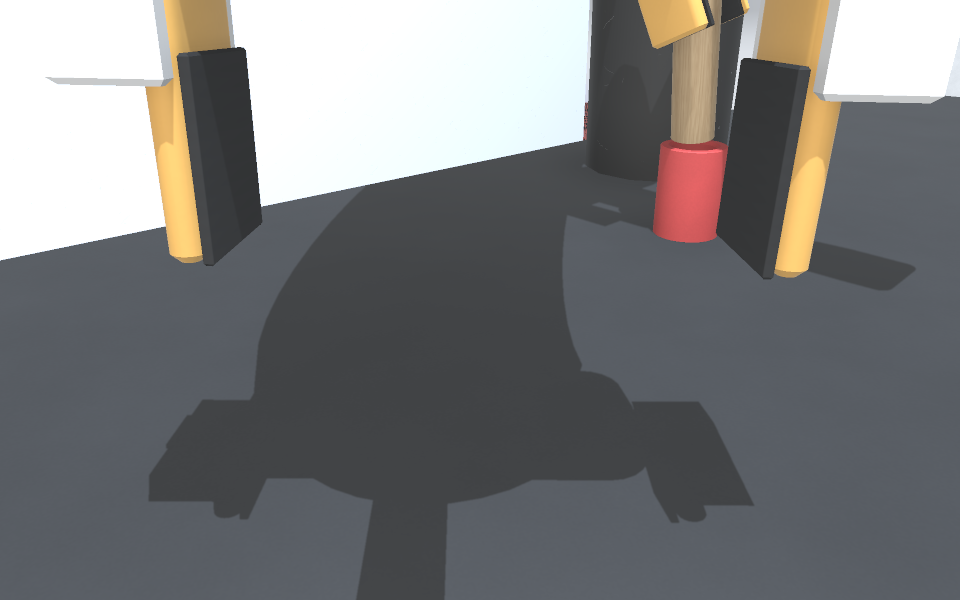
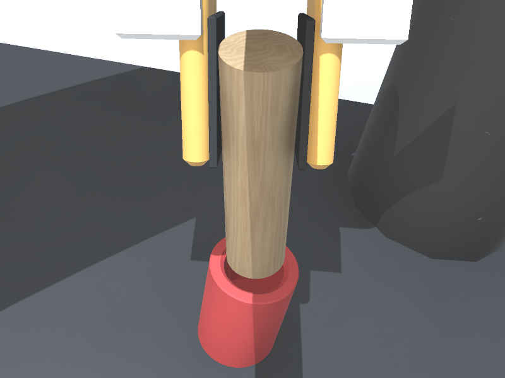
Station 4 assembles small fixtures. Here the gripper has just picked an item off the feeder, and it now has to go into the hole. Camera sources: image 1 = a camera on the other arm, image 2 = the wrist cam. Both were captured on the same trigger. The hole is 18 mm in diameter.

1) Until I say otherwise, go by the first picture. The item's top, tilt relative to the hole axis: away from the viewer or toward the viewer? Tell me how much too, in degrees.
toward, 8°
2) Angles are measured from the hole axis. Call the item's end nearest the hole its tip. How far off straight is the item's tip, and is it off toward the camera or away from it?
8°, away from the camera
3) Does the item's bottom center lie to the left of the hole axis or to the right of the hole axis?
left
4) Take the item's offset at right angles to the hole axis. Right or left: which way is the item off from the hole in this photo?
It's off to the left.
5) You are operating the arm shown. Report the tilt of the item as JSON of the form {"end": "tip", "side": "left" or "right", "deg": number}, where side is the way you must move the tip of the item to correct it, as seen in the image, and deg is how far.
{"end": "tip", "side": "left", "deg": 4}
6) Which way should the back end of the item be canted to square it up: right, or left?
It should be canted right.
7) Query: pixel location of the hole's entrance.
(694, 145)
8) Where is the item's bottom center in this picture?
(692, 136)
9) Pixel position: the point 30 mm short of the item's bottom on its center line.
(695, 60)
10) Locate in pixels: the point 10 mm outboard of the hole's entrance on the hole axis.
(697, 119)
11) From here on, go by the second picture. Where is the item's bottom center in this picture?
(255, 254)
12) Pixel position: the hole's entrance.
(254, 264)
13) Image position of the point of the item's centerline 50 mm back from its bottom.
(259, 114)
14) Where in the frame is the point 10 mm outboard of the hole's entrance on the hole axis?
(260, 242)
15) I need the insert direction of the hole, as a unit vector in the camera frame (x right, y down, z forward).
[-0.17, 0.71, 0.68]
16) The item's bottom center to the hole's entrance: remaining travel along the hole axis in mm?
3.2 mm
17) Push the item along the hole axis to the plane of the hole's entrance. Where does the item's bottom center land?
(253, 261)
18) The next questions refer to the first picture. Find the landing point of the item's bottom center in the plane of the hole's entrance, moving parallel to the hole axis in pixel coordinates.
(691, 144)
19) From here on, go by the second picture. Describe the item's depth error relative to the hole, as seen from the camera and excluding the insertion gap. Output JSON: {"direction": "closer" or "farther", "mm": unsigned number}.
{"direction": "farther", "mm": 1.1}
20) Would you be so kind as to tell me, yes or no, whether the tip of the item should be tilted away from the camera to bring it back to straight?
No
